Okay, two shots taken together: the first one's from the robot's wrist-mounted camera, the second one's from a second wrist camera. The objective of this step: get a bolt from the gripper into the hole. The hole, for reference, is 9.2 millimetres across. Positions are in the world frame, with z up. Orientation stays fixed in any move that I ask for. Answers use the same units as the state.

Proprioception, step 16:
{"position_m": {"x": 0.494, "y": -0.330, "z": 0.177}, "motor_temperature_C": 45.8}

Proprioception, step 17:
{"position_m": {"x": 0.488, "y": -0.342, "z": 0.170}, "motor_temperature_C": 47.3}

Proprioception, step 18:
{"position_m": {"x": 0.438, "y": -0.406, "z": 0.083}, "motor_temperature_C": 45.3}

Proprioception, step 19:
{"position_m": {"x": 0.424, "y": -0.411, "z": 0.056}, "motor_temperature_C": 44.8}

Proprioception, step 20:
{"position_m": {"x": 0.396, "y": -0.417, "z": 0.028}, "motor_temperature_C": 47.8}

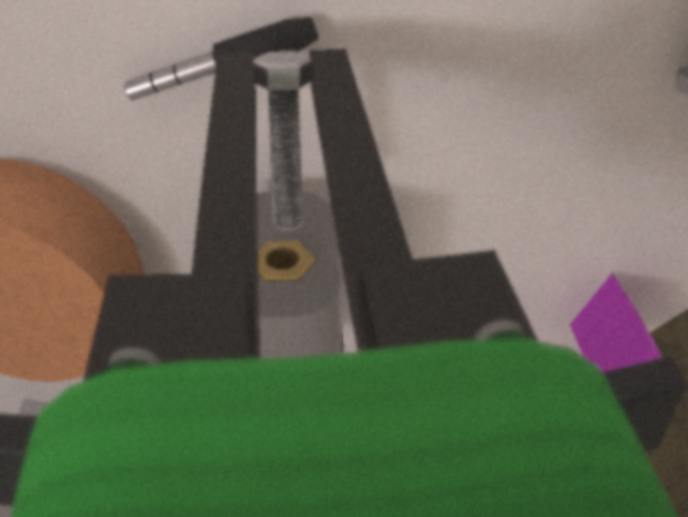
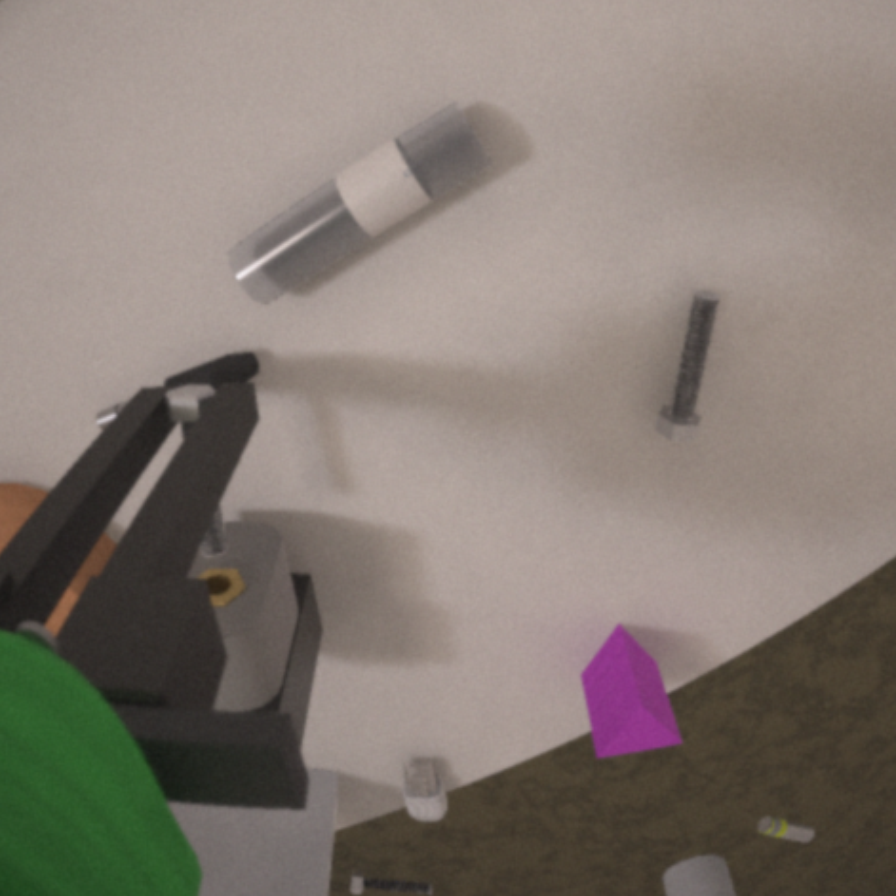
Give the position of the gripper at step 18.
{"x": 0.438, "y": -0.406, "z": 0.083}
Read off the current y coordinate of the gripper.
-0.417 m
